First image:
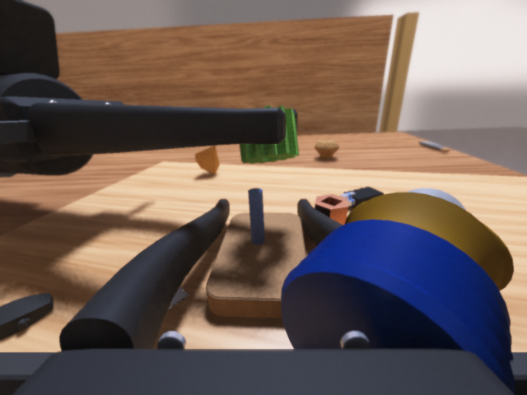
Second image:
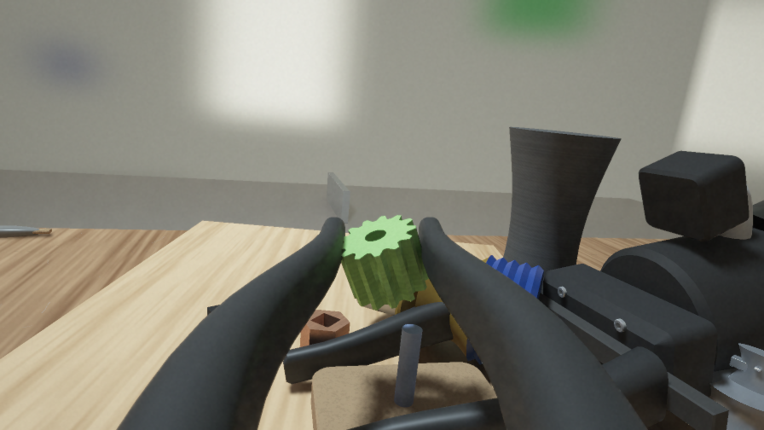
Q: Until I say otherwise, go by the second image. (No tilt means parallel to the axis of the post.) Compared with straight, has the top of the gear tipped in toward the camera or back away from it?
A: It has tipped 14 degrees in toward the camera.
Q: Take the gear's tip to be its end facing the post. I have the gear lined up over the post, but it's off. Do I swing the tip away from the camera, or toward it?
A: Toward the camera.
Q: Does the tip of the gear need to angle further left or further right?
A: Further left
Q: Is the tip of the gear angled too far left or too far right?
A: Too far right
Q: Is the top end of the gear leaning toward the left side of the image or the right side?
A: Left side
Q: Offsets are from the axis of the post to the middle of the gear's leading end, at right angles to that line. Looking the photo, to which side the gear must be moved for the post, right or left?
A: Right
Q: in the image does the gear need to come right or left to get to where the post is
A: right
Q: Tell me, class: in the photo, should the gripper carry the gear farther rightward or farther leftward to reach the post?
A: It should carry it farther rightward.
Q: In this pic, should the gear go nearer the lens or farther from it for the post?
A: Nearer
